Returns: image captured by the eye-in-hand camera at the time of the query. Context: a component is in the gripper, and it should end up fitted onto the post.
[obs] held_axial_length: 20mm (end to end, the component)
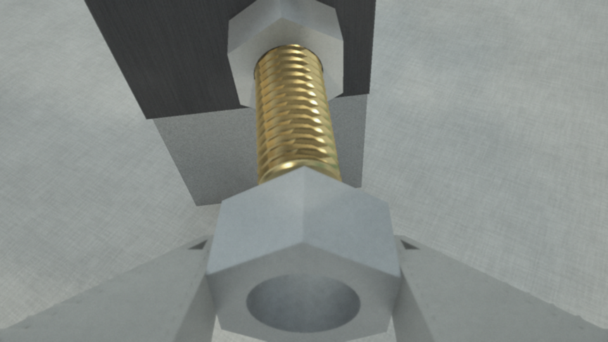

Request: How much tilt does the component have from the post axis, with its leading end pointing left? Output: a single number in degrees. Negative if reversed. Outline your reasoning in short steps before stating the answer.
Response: Leading end at (304, 231)
20 mm back along its center line: (303, 304)
If it were straight, that would be at (313, 310)
The difference has a component of 9.0 px left
At about 4.6 px/mm, that's 9.0 / 4.6 = 2.0 mm
Its tail end leans asin(2.0 / 20) = 6° that way, so its leading end points right
Answer: -6
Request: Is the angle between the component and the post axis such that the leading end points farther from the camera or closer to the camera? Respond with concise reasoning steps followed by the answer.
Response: If it were straight, the component would be seen about 60° from end-on
It's seen about 51° from end-on
Its tail end leans 60 - 51 = 9° closer to the camera, so its leading end points farther from the camera
Answer: farther
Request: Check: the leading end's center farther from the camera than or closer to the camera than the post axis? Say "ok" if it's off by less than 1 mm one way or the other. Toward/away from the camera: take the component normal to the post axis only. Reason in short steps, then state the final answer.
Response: Leading end at (304, 231), post at (300, 190)
Gap along the axis ≈ 14.1 mm
Pushed straight on, it lands at (300, 185)
Its miss has a component of 4.3 px closer to the camera
Scale that way ≈ 2.15 px/mm
Offset = 4.3 / 2.15 = 2.0 mm
Answer: closer
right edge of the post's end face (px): (339, 186)
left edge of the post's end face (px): (261, 194)
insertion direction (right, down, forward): [-0.09, -0.78, 0.62]
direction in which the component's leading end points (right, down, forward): [0.02, -0.68, 0.74]
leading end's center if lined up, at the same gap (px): (305, 235)
